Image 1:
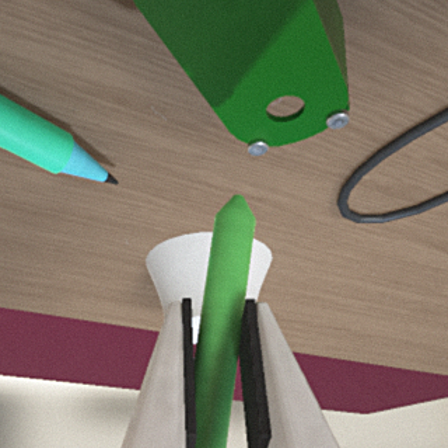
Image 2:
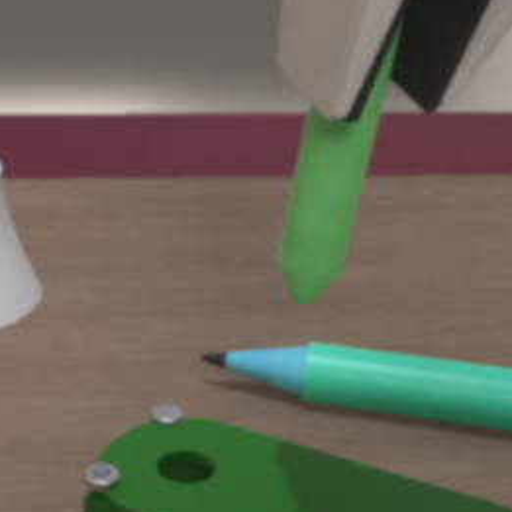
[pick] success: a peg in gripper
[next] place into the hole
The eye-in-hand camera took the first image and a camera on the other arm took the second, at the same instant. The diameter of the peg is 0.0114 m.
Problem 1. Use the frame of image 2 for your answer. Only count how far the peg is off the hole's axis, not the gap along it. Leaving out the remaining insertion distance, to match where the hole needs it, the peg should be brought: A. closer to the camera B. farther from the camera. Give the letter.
A

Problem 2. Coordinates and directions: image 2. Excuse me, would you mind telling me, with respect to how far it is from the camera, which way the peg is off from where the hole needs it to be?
Too far from the camera

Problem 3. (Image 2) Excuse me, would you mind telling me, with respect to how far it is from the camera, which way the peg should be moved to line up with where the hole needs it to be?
Nearer the camera

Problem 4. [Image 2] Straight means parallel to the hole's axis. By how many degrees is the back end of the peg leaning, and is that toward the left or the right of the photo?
6°, toward the right.

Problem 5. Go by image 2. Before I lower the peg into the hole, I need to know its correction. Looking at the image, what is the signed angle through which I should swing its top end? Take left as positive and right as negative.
6°

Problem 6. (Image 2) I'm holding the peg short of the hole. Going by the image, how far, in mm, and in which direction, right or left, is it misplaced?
18.6 mm, right

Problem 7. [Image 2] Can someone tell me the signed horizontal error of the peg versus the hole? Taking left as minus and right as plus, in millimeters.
+18.6 mm

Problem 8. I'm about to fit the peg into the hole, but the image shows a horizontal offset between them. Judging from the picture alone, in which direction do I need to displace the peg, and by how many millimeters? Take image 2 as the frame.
Left, 18.6 mm.

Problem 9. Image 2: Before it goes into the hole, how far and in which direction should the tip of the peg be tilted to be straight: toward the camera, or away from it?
5° away from the camera

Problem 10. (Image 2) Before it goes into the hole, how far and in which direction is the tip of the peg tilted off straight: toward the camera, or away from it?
5° toward the camera

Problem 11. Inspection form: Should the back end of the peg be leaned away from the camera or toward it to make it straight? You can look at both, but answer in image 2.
The back end should be leaned 5° toward the camera.
